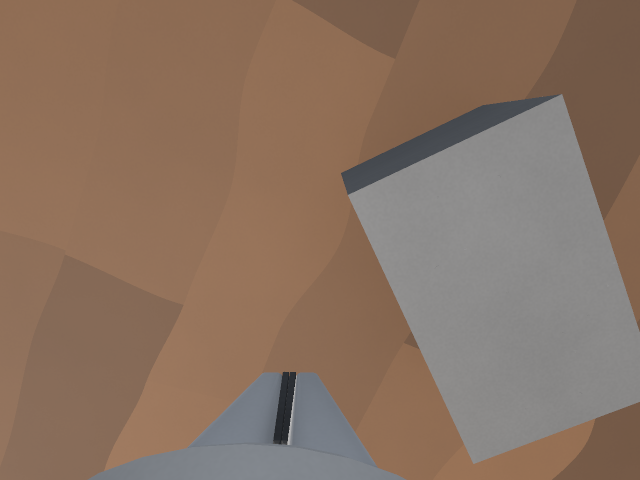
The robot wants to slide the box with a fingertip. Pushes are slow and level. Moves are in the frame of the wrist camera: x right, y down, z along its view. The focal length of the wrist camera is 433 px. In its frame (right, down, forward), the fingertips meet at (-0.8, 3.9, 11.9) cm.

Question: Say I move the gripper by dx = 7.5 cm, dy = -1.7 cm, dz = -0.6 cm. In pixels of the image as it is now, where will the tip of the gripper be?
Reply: (576, 323)

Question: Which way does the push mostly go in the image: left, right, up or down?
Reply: right

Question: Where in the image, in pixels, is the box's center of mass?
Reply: (478, 268)

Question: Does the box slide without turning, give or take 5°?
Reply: No.
